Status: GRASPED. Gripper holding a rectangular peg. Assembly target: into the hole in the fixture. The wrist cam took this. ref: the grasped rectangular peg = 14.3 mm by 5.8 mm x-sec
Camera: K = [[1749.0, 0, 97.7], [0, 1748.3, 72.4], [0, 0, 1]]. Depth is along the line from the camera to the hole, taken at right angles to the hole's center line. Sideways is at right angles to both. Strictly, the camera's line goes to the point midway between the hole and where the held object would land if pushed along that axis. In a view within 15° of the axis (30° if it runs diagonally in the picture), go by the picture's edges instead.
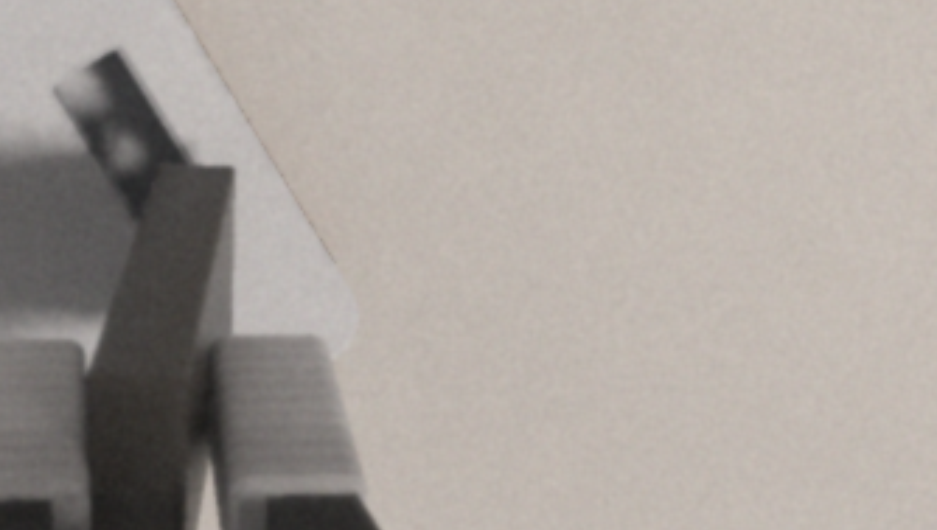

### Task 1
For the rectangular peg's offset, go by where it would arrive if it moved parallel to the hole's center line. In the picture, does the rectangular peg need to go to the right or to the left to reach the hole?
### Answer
It needs to go to the left.

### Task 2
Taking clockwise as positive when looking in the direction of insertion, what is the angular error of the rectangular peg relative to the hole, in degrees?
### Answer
31°

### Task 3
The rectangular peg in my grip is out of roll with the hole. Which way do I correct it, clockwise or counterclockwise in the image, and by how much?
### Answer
Counterclockwise, by 31°.

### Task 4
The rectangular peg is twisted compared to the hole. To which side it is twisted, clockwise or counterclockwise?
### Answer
Clockwise

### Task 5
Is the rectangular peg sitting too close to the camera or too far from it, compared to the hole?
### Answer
Too far

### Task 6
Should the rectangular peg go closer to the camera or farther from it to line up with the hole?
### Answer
Closer

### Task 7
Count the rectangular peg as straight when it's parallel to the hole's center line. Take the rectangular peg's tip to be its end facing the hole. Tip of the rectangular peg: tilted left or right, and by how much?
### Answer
Right by 15°

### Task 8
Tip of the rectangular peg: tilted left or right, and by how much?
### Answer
Right by 15°

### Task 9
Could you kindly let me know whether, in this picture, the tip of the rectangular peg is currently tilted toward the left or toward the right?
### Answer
The tip is tilted toward the right.
